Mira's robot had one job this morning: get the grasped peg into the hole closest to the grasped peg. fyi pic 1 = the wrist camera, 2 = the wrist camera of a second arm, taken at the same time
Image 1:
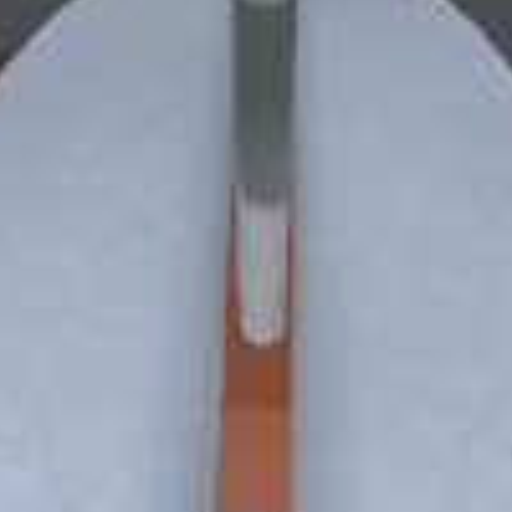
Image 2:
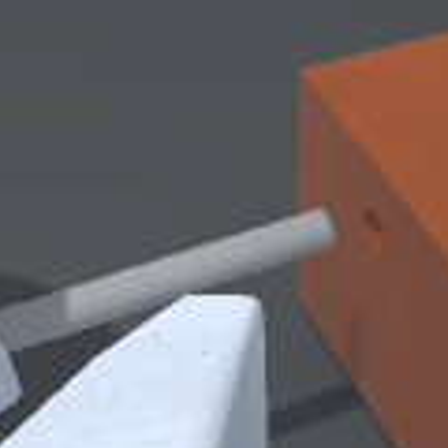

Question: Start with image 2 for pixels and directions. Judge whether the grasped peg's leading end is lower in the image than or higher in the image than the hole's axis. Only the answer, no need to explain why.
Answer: higher

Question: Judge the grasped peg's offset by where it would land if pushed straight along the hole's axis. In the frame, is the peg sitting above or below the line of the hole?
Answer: Above

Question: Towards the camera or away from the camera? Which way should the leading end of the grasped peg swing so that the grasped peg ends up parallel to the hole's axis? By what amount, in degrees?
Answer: 0°

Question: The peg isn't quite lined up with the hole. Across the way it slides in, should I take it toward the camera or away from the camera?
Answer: away

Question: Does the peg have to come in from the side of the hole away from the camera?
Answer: No
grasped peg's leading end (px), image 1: (262, 326)
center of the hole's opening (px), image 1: (260, 326)
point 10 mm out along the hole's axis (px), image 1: (260, 289)
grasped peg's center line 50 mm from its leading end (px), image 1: (264, 54)
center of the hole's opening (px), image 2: (373, 229)
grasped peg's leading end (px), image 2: (325, 227)
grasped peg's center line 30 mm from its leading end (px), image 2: (73, 309)
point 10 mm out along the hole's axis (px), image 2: (296, 254)
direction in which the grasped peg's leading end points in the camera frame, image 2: [0.87, -0.30, 0.39]
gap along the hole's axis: 6 mm
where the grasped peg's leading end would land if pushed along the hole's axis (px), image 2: (374, 212)
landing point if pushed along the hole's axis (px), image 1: (261, 348)
